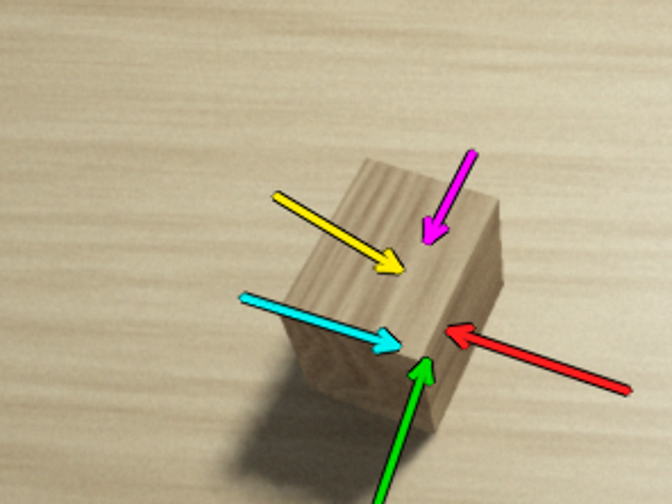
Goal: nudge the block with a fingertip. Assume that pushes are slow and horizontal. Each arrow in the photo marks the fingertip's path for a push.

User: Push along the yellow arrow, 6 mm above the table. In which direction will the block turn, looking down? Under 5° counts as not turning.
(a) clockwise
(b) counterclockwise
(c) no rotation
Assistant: a
